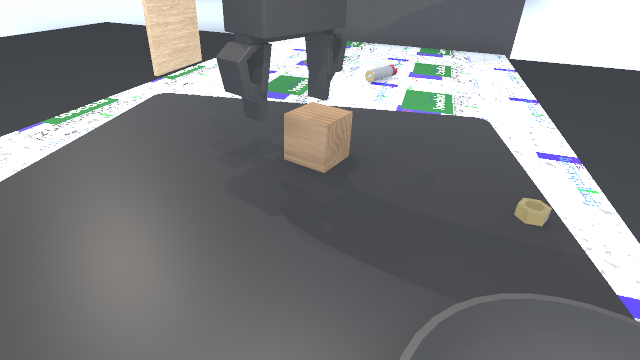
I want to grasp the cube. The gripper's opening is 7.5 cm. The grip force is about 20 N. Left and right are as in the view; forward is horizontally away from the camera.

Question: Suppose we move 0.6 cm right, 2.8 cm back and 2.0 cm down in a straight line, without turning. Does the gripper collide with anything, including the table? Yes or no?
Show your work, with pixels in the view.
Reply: Path of the gripper's tip: [289, 107] to [294, 140]
Height above the table: 4.1 cm to 2.1 cm
After 2.5 cm, a finger hits the cube at [328, 105].
Answer: Yes
